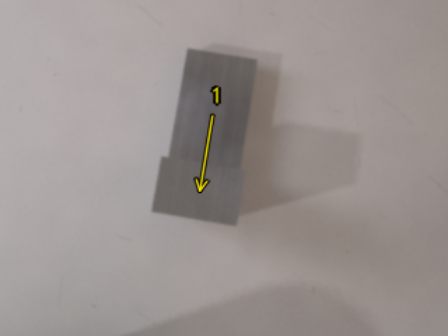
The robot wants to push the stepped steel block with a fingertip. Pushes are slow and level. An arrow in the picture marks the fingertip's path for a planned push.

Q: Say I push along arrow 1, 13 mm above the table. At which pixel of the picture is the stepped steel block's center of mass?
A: [204, 158]

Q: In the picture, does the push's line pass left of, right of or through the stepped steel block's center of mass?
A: Through it

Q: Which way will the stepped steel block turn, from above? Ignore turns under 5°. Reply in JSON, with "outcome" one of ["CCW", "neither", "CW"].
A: {"outcome": "neither"}
